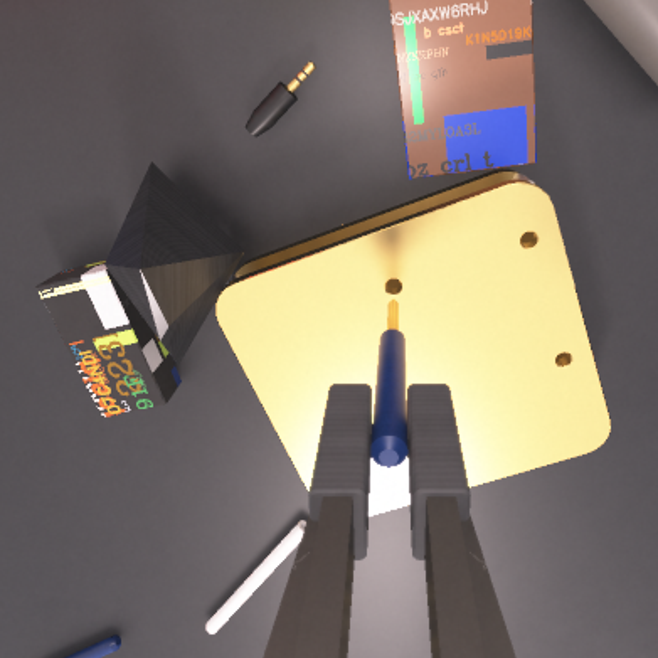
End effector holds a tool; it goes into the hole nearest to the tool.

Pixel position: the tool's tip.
(393, 299)
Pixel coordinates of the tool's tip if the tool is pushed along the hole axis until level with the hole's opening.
(393, 291)
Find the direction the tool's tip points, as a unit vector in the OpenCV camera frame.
[0.02, -0.32, 0.95]
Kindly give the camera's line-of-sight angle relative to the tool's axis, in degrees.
21.0 deg
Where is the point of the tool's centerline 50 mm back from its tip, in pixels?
(391, 361)
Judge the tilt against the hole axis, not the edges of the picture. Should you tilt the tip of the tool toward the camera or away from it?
toward
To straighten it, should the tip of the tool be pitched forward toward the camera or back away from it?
The tip should be pitched forward toward the camera.
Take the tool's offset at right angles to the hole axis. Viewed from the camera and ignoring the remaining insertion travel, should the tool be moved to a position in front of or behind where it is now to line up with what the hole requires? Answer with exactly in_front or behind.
in_front
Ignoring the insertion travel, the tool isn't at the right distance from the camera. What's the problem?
It's too far from the camera.
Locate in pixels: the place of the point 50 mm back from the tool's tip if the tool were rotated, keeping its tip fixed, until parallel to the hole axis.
(395, 366)
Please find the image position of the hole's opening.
(393, 287)
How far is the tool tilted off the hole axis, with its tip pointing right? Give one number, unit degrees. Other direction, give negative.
1.0
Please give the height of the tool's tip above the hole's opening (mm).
7.6 mm
